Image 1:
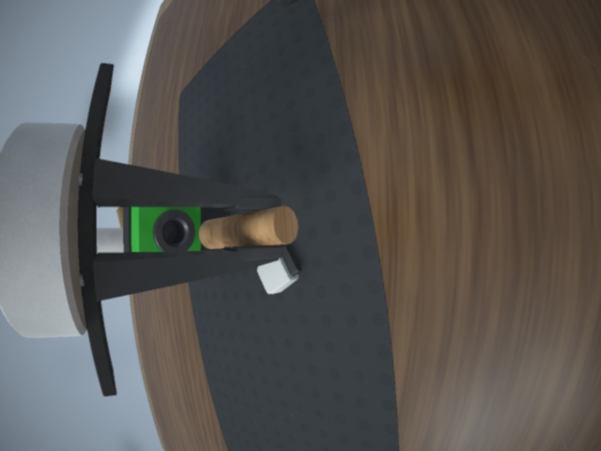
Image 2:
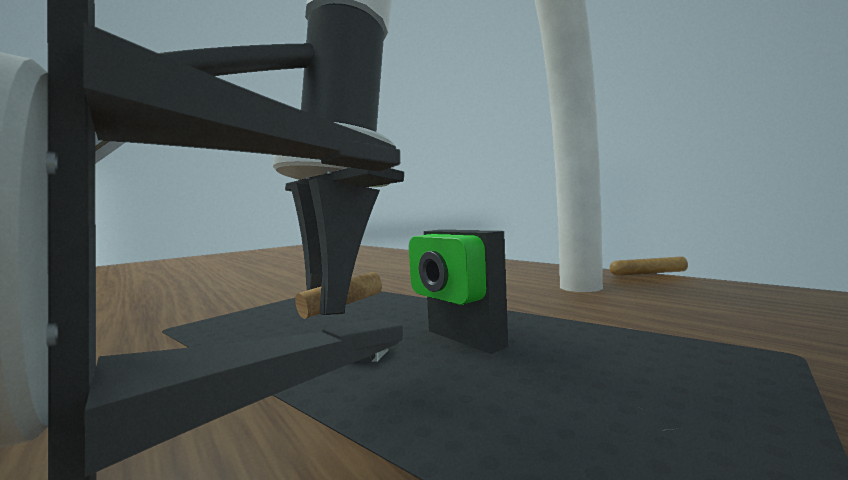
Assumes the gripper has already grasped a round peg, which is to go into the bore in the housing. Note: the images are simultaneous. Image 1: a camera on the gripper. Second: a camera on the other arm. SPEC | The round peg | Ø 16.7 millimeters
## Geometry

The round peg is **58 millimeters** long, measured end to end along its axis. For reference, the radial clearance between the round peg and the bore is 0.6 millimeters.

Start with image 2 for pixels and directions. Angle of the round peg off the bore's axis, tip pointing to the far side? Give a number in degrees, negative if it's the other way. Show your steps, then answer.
If it were straight, the round peg would be seen about 61° from end-on
It's seen about 57° from end-on
Its tail end leans 61 - 57 = 4° to the near side, so its tip points to the far side
=> +4
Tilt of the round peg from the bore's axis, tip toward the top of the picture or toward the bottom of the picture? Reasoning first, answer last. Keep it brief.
Tip at (374, 282)
50 mm back along its center line: (312, 302)
If it were straight, that would be at (308, 295)
The difference has a component of 7.5 px toward the bottom of the picture
At about 1.55 px/mm, that's 7.5 / 1.55 = 4.8 mm
Its tail end leans asin(4.8 / 50) = 6° that way, so its tip points toward the top of the picture
=> up
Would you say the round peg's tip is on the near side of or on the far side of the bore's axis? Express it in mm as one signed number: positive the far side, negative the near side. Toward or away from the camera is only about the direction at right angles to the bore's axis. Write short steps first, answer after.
Image 2: tip at (374, 282), bore at (430, 271)
Image 1: tip at (211, 234), bore at (175, 232)
Let g be the gap along the axis, d the offset away from image 2's camera, and s the offset downward in image 2
s ≈ 0.2 mm
In image 2 it looks 41.9 mm out along the axis: 0.79 g + 0.61 d = 41.9
In image 1 it looks 0.0 mm across the axis (down is positive): 0.96 d - 0.29 s = 0.0
Solving: g = 53.0 mm, d = 0.1 mm
=> +0.1
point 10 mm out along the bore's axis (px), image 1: (181, 232)
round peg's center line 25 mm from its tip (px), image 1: (238, 231)
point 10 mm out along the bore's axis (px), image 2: (421, 273)
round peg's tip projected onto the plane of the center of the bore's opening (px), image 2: (430, 272)
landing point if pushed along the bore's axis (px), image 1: (175, 232)
